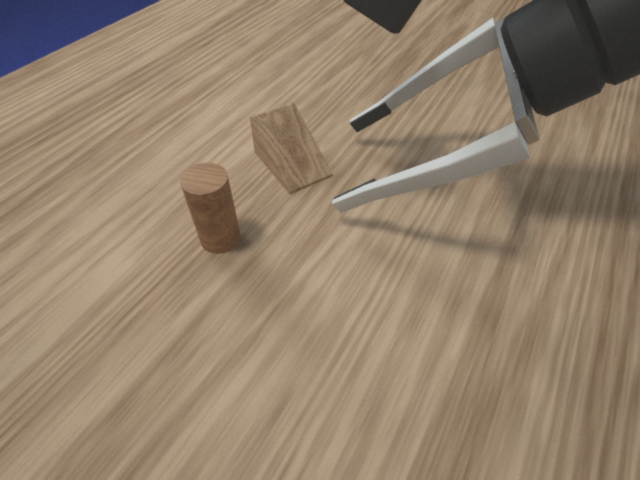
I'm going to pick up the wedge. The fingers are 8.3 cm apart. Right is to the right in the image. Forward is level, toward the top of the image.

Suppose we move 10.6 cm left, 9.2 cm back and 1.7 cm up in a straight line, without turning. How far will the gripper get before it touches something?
About 13.1 cm
